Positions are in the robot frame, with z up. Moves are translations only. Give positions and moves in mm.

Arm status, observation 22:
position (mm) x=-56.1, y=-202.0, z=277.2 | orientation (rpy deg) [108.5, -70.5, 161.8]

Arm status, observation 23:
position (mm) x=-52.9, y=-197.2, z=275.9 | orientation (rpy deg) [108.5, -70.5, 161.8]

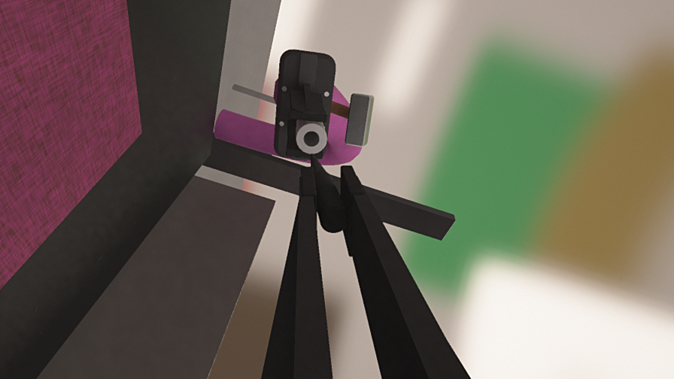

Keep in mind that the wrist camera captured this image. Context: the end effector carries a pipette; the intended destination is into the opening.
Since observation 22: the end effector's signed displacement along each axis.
x=3.2, y=4.8, z=-1.3

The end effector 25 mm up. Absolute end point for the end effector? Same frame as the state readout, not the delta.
x=-52.9, y=-197.2, z=300.9
